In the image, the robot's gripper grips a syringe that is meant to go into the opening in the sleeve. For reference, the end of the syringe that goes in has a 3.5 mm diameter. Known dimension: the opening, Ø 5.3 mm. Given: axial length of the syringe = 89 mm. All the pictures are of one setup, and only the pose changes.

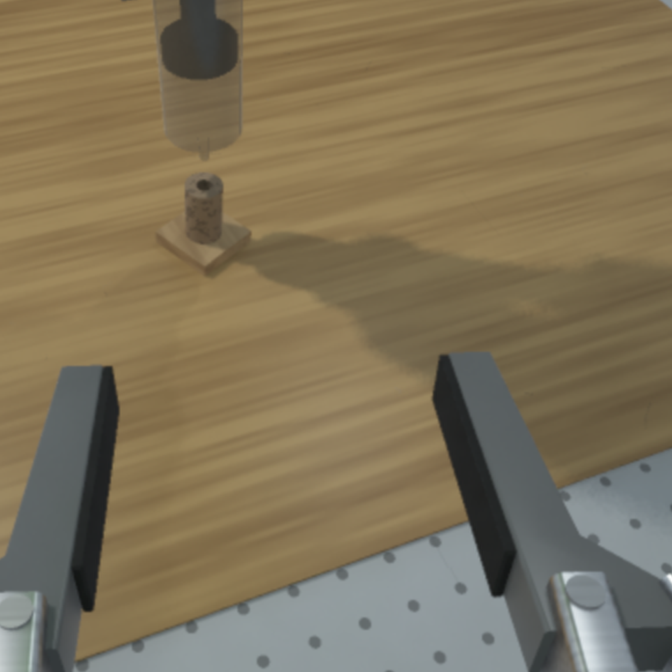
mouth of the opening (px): [203, 185]
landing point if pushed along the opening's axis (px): [204, 182]
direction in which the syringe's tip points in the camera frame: [0.00, 0.59, 0.81]

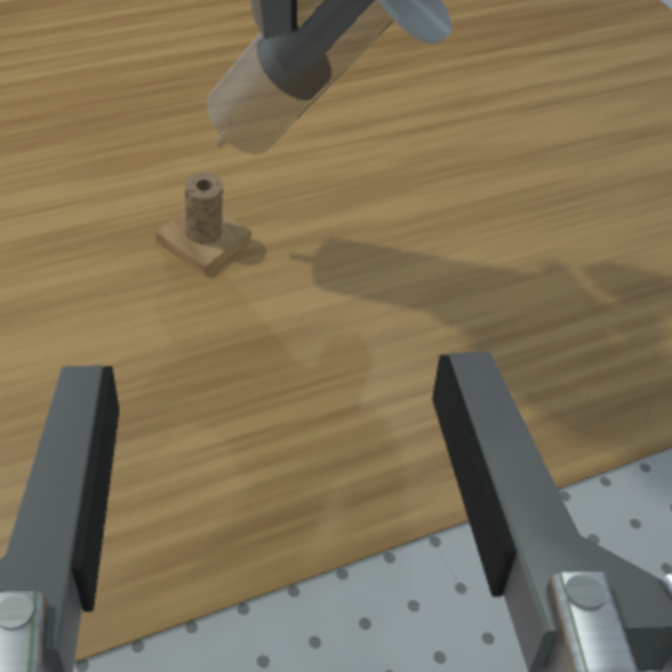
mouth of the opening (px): [203, 185]
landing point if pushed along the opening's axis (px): [218, 183]
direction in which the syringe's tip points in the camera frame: [-0.56, 0.40, 0.72]

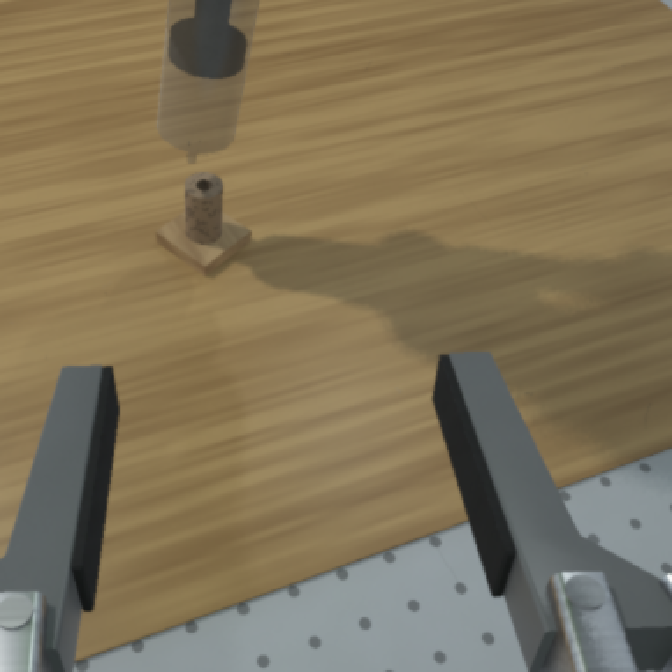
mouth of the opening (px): [203, 185]
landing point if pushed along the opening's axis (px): [191, 186]
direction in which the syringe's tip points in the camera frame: [-0.16, 0.63, 0.76]

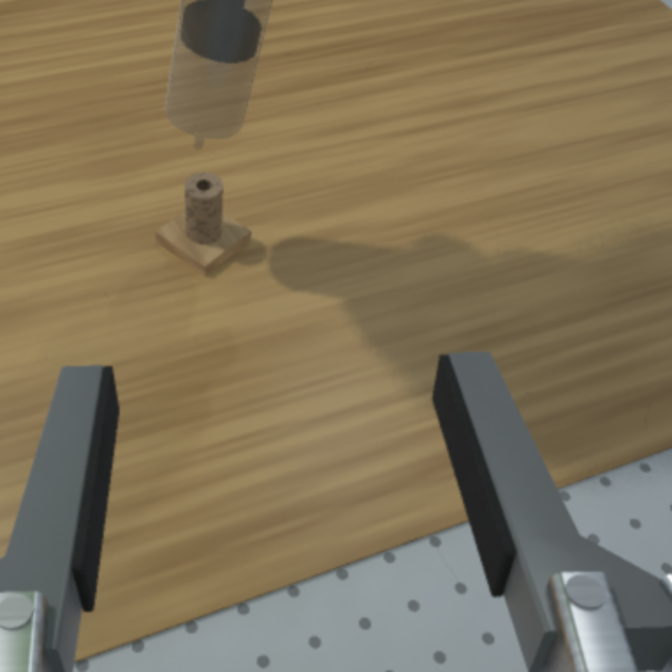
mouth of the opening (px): [203, 185]
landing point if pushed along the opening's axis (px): [198, 186]
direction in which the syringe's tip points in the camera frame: [-0.20, 0.62, 0.76]

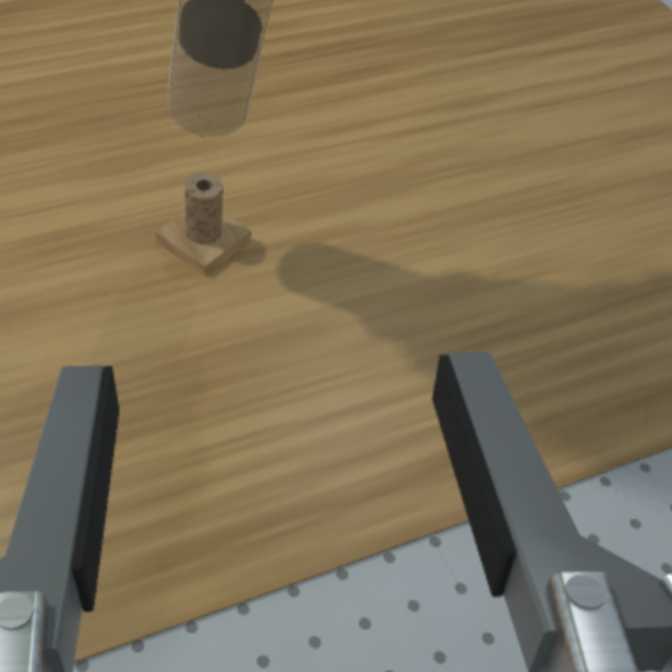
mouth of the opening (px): [203, 185]
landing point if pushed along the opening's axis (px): [202, 184]
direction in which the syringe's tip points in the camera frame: [-0.16, 0.46, 0.87]

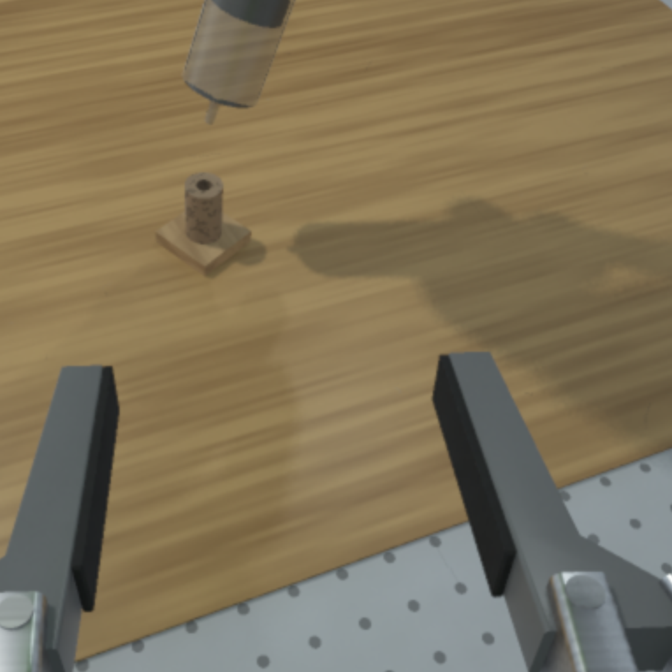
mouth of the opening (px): [203, 185]
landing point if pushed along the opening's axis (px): [208, 175]
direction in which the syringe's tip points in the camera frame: [-0.33, 0.71, 0.63]

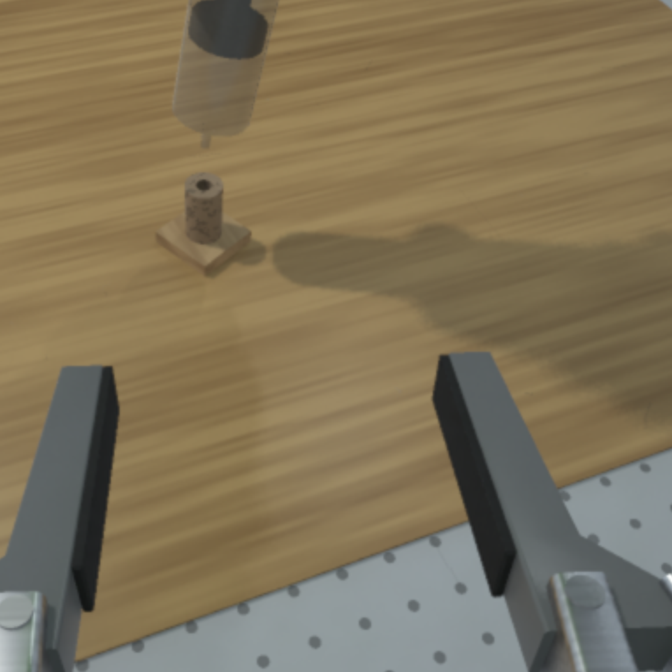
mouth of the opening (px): [203, 185]
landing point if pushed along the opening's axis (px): [204, 182]
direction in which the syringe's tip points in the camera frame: [-0.20, 0.65, 0.74]

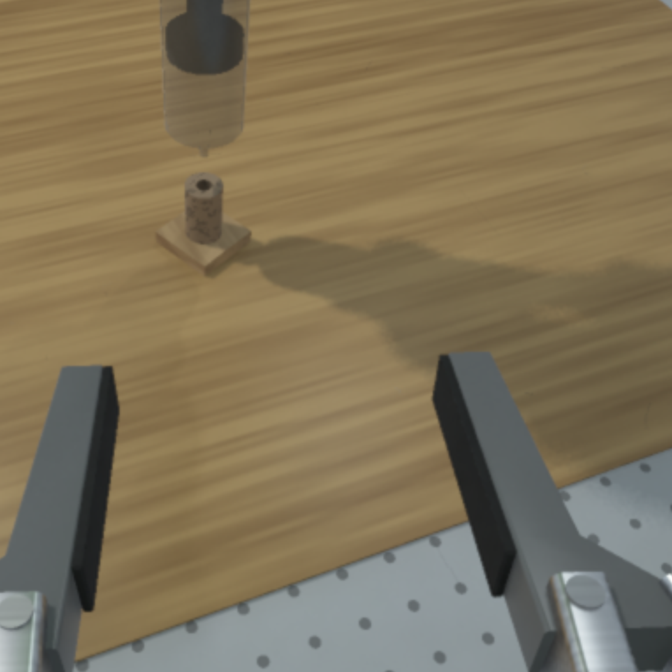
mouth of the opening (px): [203, 185]
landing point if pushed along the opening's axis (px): [203, 185]
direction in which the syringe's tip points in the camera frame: [-0.04, 0.59, 0.81]
